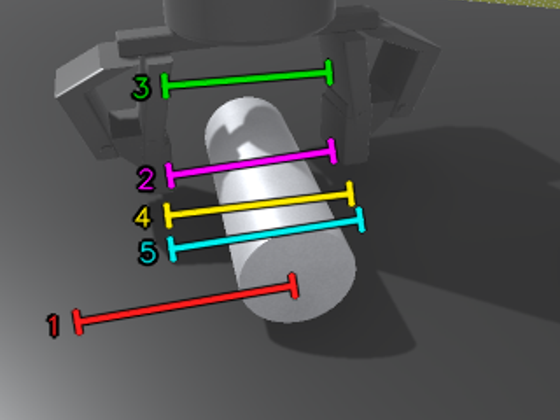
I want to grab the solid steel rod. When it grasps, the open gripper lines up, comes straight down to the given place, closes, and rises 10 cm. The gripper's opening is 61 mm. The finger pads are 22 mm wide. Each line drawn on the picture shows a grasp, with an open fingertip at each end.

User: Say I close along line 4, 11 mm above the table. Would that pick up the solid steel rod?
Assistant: Yes.
